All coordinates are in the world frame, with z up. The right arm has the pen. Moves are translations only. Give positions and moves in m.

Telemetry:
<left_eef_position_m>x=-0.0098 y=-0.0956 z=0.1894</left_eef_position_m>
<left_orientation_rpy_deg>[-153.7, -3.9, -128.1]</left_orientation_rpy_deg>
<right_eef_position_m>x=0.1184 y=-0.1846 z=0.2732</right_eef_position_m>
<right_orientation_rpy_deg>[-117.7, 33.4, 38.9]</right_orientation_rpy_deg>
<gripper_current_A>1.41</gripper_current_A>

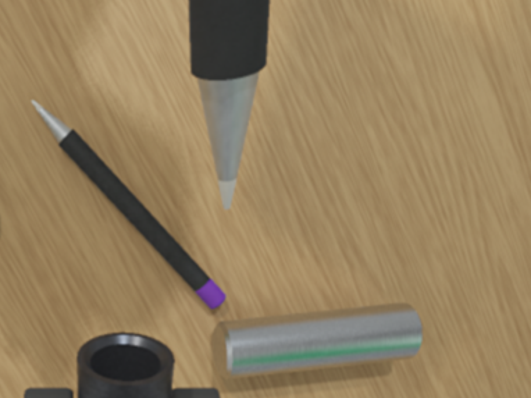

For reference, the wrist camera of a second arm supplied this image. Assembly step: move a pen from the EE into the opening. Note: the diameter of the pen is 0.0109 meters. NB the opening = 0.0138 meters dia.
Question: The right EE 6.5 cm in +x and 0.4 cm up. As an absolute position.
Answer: x=0.1834 y=-0.1846 z=0.2772
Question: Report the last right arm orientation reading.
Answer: [-117.7, 33.4, 38.9]
